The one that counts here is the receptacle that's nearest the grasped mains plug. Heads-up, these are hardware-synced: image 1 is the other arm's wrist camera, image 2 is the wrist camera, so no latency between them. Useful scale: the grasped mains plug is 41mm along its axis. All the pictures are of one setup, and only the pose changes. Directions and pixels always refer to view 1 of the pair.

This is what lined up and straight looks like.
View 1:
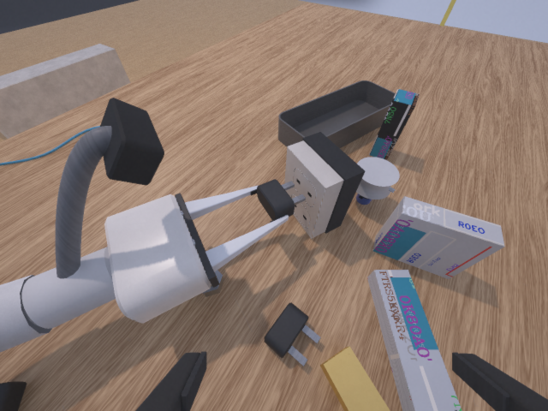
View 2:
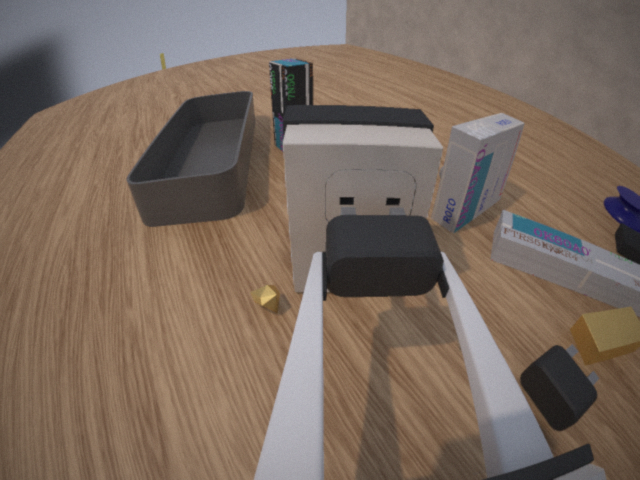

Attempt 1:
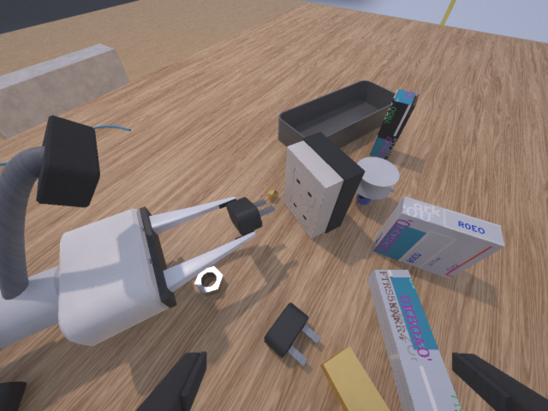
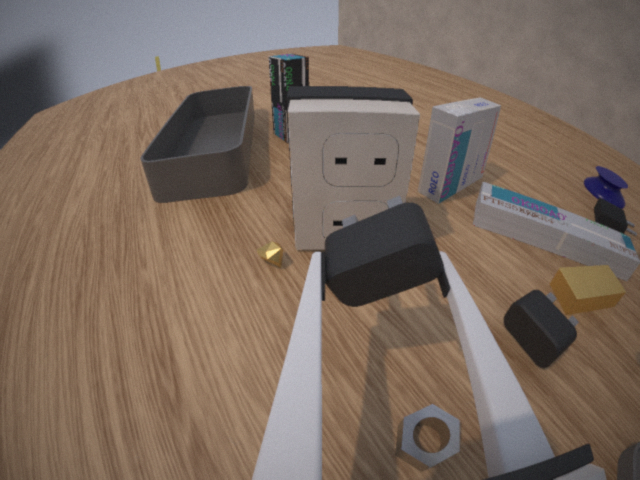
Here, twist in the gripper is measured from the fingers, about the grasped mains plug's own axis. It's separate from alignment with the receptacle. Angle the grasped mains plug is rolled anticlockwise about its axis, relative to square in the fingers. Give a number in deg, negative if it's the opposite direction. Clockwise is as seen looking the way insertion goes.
29
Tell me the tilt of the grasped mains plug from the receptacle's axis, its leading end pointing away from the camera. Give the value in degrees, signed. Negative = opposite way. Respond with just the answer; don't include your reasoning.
-1
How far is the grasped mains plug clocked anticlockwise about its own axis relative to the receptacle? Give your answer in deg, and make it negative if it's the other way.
29
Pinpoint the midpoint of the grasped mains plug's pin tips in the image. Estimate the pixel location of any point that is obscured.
(269, 204)
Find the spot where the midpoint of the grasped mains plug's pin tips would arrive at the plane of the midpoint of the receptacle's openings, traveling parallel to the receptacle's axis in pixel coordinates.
(303, 189)

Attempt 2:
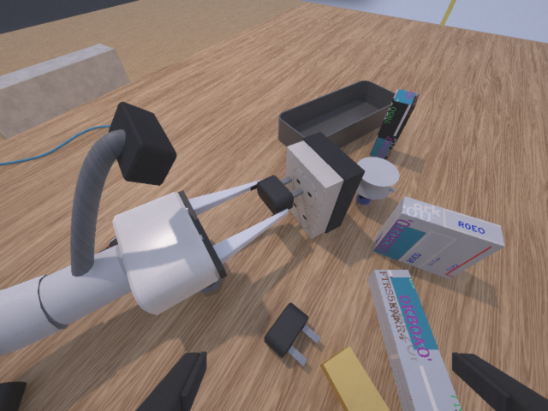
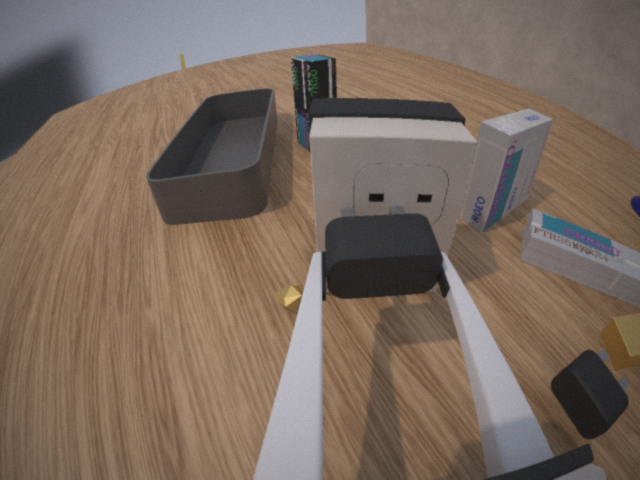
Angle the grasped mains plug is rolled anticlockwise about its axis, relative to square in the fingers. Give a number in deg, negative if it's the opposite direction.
4
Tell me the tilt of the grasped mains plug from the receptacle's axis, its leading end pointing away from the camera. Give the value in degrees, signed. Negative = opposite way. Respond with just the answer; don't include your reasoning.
2
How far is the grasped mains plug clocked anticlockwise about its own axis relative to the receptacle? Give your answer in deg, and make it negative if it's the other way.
2
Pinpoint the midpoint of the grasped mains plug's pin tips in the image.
(296, 184)
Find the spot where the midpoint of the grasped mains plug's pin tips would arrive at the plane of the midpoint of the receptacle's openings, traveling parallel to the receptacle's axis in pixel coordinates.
(297, 184)

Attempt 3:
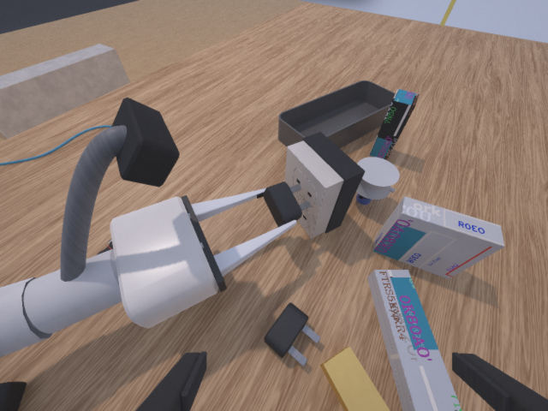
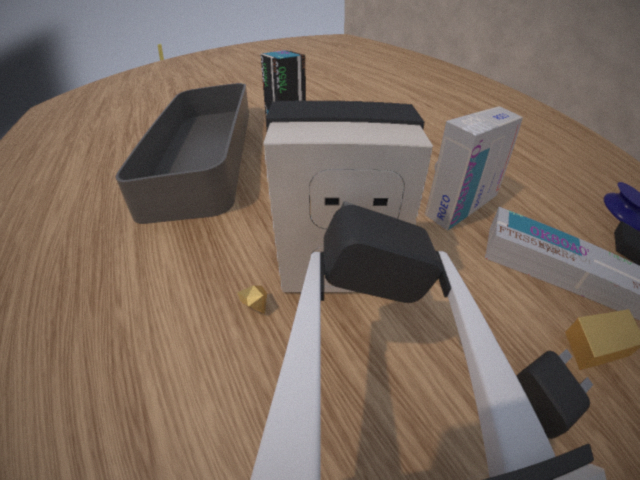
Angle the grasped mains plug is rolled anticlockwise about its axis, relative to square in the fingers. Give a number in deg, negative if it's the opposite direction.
-20
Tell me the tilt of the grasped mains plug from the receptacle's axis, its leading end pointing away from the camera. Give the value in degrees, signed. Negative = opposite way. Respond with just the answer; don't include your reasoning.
5
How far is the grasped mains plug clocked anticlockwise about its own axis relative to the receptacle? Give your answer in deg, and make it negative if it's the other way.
-20
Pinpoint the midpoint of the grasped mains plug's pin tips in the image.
(304, 195)
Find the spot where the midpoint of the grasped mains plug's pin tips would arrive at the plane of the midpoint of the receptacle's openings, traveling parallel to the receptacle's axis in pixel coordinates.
(306, 194)

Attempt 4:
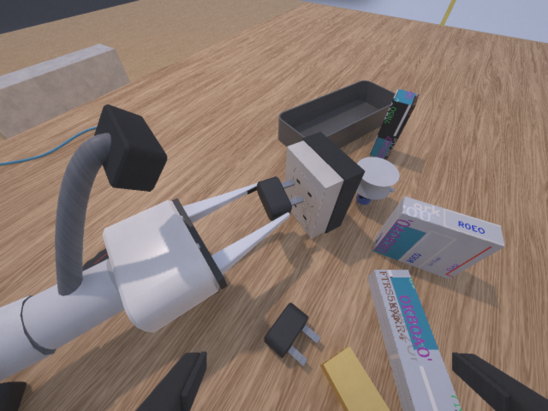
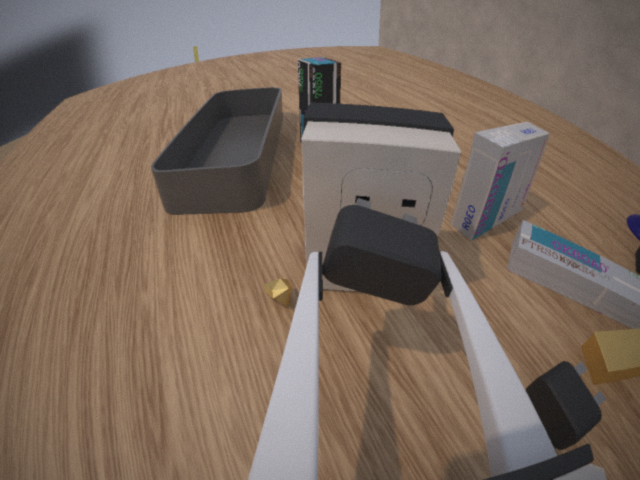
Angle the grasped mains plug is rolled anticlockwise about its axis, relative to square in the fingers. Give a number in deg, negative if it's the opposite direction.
-13
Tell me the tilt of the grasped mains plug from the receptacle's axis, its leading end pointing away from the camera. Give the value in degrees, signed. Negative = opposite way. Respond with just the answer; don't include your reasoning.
-4
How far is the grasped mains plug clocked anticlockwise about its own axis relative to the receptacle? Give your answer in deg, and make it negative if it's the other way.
-13
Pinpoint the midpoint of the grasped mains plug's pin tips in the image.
(298, 190)
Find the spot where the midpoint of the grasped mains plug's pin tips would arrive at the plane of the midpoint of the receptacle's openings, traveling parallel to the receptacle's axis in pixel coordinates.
(303, 187)

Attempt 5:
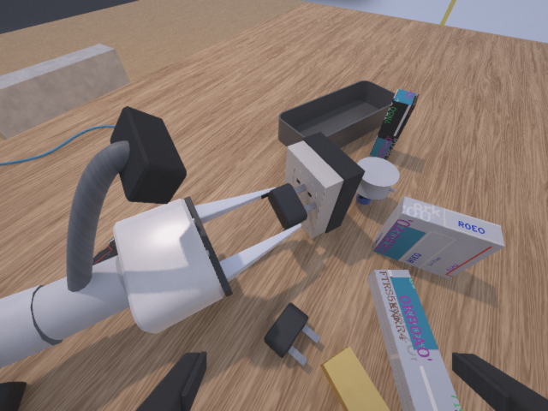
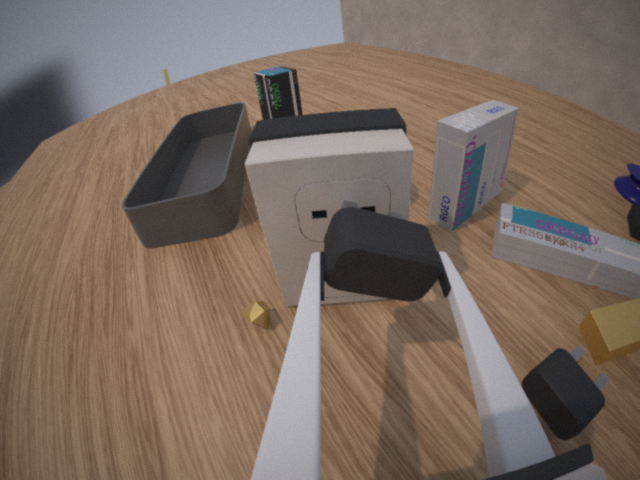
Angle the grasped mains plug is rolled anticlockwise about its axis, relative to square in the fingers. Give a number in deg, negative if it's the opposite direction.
-16
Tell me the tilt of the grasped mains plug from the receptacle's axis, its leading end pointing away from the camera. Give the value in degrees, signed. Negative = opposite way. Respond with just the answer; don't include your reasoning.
0
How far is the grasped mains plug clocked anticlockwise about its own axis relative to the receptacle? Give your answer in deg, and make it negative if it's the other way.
-22
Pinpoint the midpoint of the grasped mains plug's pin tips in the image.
(310, 195)
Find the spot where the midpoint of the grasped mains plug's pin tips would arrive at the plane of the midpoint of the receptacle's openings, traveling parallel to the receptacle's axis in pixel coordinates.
(310, 195)
